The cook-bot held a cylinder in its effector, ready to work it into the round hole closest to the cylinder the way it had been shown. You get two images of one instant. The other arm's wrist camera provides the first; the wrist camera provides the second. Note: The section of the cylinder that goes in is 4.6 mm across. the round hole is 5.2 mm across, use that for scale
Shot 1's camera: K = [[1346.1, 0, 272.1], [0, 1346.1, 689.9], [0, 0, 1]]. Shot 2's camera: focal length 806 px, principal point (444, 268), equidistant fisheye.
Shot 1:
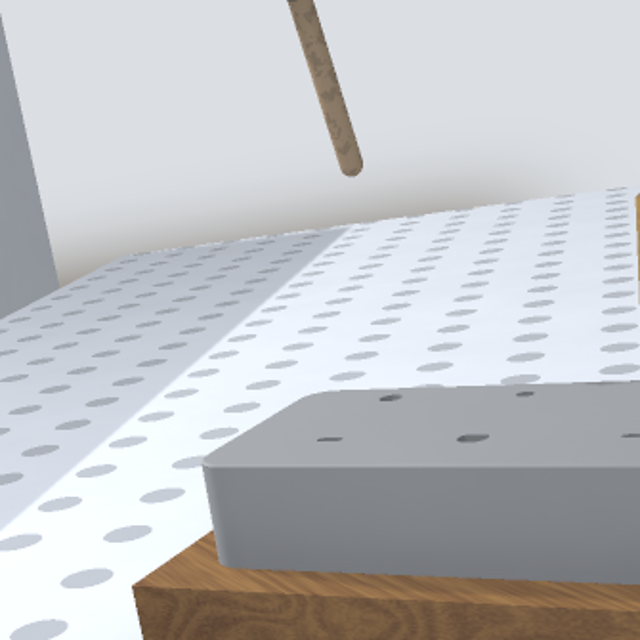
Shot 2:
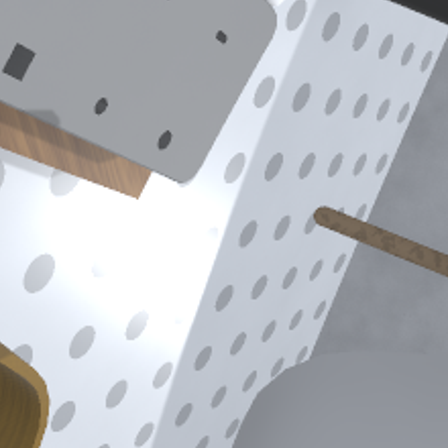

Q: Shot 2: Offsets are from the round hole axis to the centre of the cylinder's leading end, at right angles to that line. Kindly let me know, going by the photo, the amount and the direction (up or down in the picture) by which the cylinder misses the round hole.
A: Up, 1.5 mm

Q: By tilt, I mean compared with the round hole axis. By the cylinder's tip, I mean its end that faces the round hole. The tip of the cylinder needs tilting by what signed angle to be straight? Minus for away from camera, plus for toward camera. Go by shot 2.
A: -9°

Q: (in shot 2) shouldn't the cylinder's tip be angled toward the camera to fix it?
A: no

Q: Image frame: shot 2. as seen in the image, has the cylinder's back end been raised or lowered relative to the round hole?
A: it's been raised.

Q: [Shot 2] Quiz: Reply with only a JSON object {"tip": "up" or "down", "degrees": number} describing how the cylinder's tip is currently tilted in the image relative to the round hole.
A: {"tip": "down", "degrees": 6}

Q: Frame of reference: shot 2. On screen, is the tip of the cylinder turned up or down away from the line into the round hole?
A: down

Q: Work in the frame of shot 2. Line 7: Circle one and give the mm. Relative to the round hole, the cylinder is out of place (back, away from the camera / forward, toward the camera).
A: Back, away from the camera, 1.4 mm

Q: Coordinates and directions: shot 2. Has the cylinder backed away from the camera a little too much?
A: Yes

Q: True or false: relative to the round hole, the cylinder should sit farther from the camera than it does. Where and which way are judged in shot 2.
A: False
